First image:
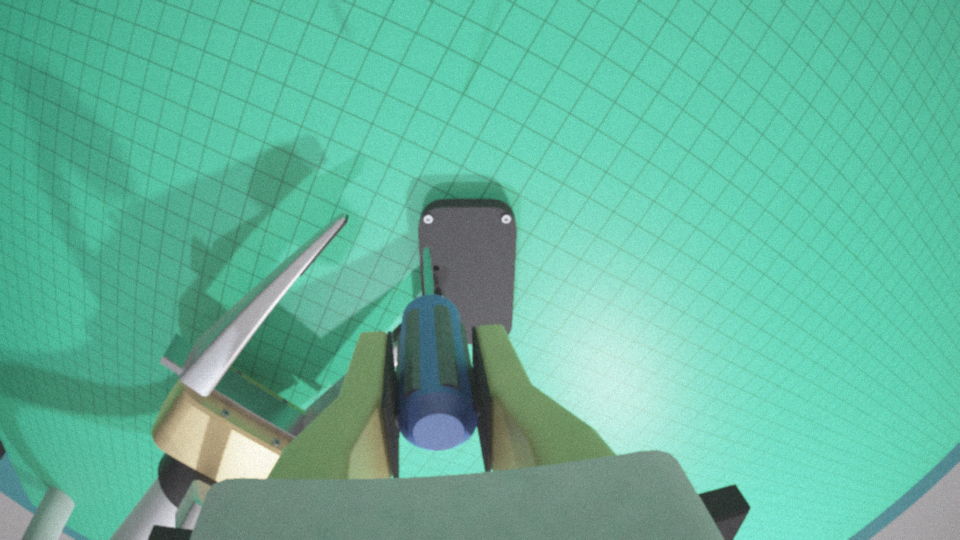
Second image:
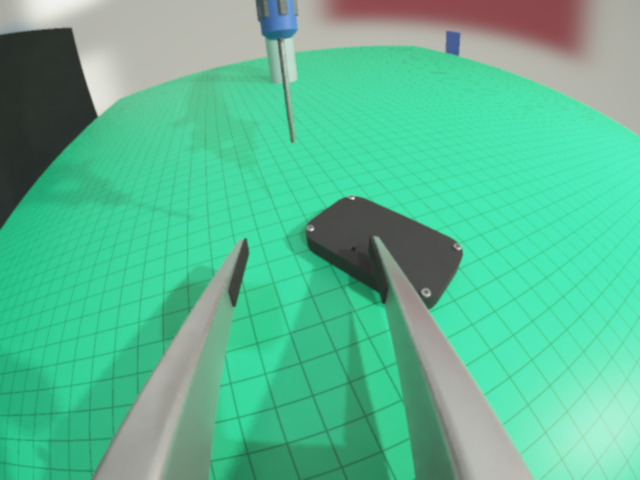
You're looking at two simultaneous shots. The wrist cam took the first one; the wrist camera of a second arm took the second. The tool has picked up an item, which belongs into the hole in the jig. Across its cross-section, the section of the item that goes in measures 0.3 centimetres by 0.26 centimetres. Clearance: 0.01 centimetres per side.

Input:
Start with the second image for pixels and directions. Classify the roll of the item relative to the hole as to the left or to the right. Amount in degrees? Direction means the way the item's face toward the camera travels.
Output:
Unclear from this view: somewhere between 13.0° left and 29.0° right. I'd look again from closer, or from another side.
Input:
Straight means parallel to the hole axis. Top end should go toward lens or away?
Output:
toward
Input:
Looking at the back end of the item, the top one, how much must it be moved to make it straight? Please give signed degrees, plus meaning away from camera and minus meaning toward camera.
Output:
-9.6°
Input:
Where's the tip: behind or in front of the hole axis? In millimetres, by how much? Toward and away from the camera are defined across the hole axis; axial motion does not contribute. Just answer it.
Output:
behind, 26.3 mm
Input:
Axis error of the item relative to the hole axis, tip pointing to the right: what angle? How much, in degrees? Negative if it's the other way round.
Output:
0.8
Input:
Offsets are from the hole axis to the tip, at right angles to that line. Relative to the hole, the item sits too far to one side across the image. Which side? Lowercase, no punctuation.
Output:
left
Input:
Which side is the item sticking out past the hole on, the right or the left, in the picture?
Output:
left
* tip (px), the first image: (427, 250)
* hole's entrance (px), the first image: (436, 268)
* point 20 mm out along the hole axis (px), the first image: (433, 290)
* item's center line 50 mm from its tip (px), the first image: (430, 314)
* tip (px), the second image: (293, 142)
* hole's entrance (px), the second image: (352, 248)
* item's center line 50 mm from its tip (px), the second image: (280, 39)
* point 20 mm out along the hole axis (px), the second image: (353, 217)
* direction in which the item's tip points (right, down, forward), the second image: [0.09, 0.83, 0.54]
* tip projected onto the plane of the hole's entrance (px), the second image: (304, 219)
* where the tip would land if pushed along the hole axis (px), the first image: (436, 201)
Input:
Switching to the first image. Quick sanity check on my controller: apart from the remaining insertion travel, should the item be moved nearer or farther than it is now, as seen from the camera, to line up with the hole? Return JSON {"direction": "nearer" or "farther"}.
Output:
{"direction": "farther"}
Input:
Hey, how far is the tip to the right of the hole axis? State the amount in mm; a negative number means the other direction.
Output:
-5.0
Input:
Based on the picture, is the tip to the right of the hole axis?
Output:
no
